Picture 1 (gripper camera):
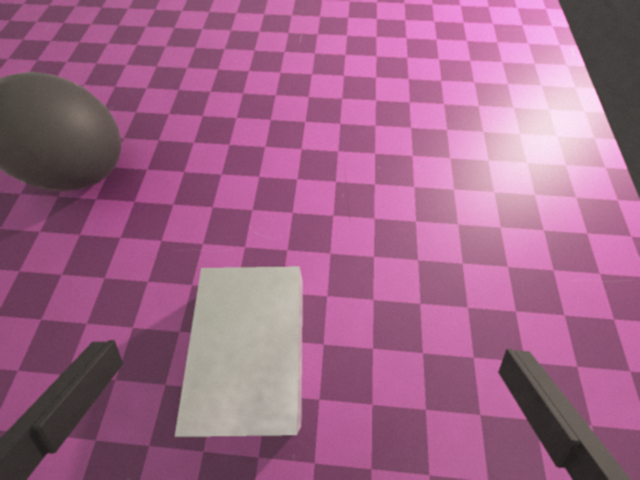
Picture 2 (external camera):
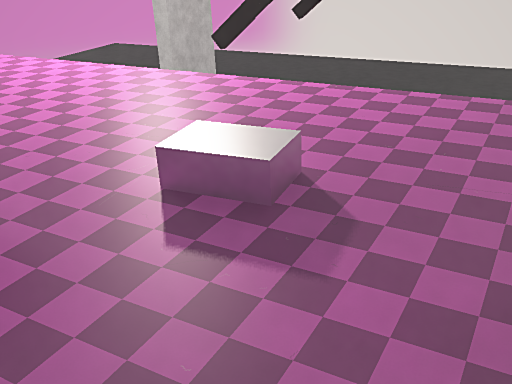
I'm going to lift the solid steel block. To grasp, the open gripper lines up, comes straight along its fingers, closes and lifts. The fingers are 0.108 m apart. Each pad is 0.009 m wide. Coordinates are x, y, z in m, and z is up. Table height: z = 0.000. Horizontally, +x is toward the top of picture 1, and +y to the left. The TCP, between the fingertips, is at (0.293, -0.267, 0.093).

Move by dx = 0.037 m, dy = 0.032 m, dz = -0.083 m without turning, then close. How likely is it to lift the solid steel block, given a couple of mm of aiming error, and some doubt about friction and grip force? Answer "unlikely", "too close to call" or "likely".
likely

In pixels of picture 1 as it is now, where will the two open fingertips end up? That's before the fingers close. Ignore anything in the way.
(167, 295) and (352, 299)

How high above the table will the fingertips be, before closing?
0.010 m

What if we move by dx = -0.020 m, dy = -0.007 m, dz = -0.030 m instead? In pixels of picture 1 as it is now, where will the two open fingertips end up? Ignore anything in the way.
(175, 420) and (488, 428)

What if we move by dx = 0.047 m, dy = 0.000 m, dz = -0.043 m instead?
(201, 255) and (428, 259)

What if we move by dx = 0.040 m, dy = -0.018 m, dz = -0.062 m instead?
(247, 280) and (454, 284)

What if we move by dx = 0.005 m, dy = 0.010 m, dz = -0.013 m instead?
(118, 337) and (445, 344)

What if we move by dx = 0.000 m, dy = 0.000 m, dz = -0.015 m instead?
(146, 355) and (477, 362)

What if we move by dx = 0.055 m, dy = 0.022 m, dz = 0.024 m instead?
(49, 142) and (421, 146)

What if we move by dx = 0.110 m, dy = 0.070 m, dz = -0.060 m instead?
(113, 169) and (288, 172)
